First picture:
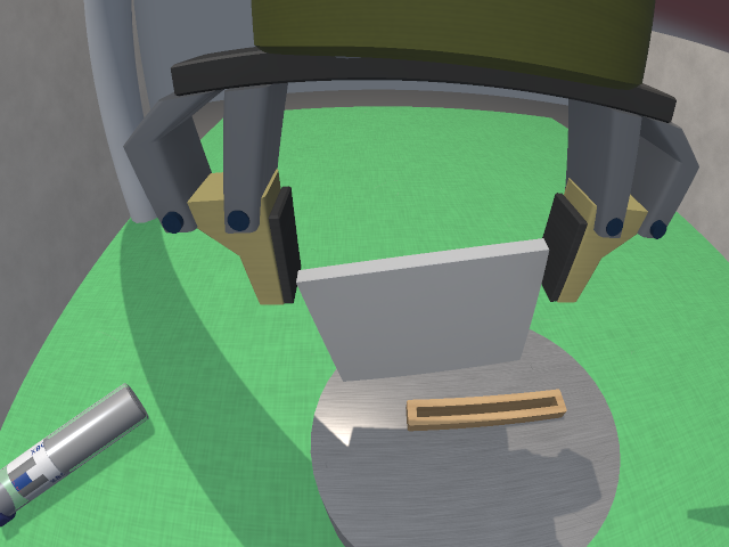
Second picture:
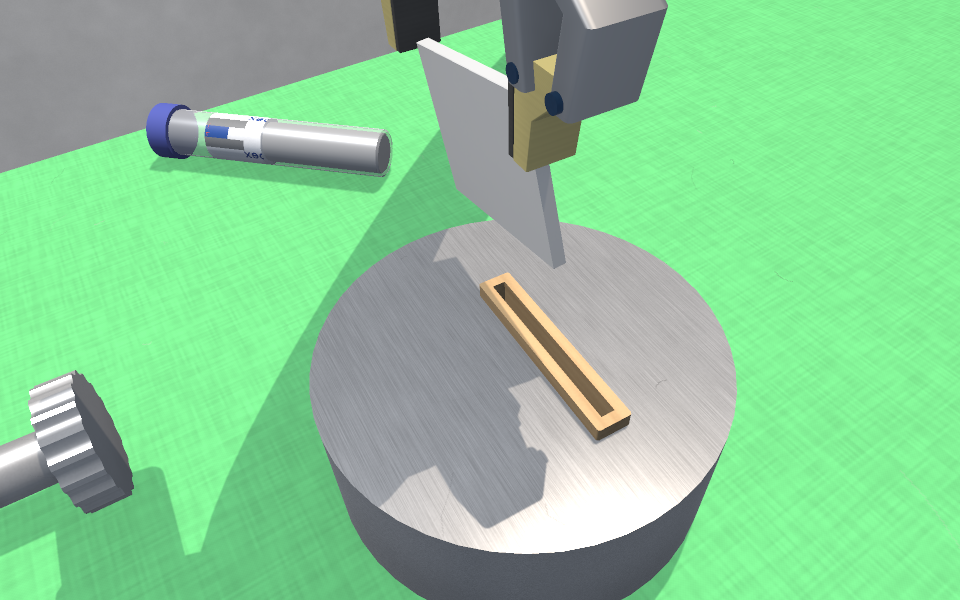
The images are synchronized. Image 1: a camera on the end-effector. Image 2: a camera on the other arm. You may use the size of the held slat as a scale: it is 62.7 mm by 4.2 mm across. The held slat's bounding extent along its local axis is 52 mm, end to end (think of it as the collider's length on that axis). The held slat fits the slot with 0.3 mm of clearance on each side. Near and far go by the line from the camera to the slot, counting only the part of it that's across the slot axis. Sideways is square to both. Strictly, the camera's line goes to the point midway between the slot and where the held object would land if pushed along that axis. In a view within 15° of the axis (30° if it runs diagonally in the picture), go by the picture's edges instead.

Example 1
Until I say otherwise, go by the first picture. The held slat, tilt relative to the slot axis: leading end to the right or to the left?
right

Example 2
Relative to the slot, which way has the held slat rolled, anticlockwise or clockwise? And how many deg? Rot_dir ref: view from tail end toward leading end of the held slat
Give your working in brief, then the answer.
Across its leading end, its midline runs from (343, 376) to (518, 355)
Matched to the slot, that would run from (343, 376) to (518, 355)
So it's rolled about 0°
=> 0°

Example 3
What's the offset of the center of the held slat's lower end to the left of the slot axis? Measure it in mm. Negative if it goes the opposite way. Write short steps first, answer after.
Leading end at (431, 367), slot at (491, 407)
Gap along the axis ≈ 28.7 mm
Pushed straight in, it lands at (422, 408)
Its miss has a component of 64.1 px to the left
Scale that way ≈ 2.39 px/mm
Offset = 64.1 / 2.39 = 26.8 mm
=> 26.8

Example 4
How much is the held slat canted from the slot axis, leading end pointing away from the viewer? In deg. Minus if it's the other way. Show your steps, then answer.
Leading end at (431, 367)
50 mm back along its center line: (423, 266)
If it were straight, that would be at (455, 249)
The difference has a component of 21.4 px toward the viewer
At about 2.45 px/mm, that's 21.4 / 2.45 = 8.7 mm
Its tail end leans asin(8.7 / 50) = 10° that way, so its leading end points away from the viewer
=> 10
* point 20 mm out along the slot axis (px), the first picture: (504, 381)
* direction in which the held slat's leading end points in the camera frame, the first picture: [0.17, 0.69, 0.71]
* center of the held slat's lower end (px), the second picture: (505, 222)
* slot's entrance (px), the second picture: (548, 342)
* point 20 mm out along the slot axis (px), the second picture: (551, 299)
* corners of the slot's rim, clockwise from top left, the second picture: (492, 286), (504, 281), (614, 410), (601, 417)
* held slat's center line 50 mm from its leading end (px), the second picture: (471, 71)
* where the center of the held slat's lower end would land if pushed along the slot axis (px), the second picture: (506, 286)

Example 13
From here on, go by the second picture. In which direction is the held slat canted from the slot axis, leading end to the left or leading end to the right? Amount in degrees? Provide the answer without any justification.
right, 11°

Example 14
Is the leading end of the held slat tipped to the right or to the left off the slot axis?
right

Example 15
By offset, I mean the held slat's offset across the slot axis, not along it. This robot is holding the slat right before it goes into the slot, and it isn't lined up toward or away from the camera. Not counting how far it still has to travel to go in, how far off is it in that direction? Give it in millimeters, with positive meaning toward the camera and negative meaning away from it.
-25.4 mm

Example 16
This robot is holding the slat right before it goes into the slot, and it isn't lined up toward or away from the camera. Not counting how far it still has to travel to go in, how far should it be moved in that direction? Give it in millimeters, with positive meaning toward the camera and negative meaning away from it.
+25.4 mm
